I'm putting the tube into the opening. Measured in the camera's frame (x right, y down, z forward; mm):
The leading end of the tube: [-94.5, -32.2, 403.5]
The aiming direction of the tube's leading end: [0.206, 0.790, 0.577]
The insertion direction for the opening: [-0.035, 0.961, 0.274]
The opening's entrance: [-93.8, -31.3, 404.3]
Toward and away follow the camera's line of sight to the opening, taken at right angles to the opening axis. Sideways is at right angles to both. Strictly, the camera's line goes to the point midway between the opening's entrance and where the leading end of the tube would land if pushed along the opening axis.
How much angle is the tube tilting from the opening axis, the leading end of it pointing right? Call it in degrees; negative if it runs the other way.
18
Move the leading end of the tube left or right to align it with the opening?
Right
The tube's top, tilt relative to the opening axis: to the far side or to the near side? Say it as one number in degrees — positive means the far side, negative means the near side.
-17
